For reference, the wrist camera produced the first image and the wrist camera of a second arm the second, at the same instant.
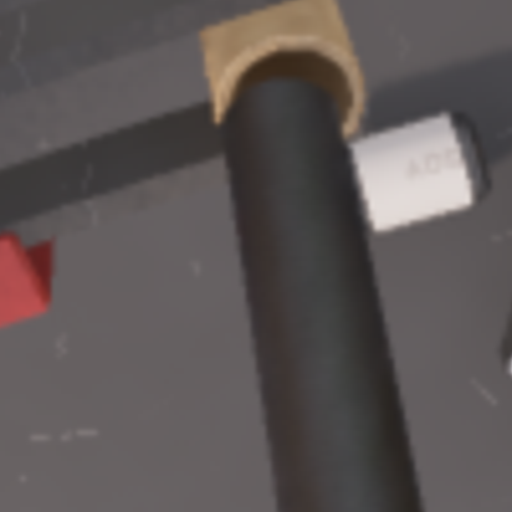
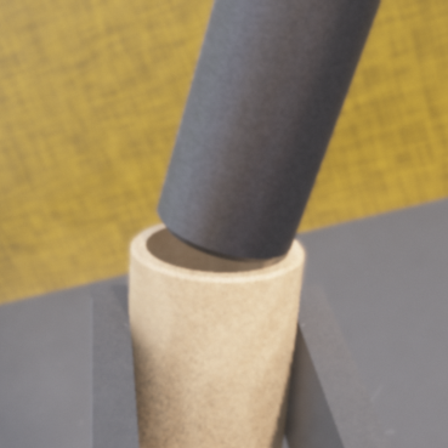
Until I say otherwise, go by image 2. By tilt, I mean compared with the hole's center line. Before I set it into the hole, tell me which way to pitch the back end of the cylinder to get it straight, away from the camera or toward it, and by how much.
Away from the camera by 2°
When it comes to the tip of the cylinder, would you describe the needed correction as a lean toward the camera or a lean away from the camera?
Toward
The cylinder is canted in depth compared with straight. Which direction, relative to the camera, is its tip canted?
Away from the camera
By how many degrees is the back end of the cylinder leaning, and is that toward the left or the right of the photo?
13°, toward the right.
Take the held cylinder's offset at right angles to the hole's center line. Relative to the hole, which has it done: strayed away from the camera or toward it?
toward
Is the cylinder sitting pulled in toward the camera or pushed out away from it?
Pulled in toward the camera, 2.0 mm.
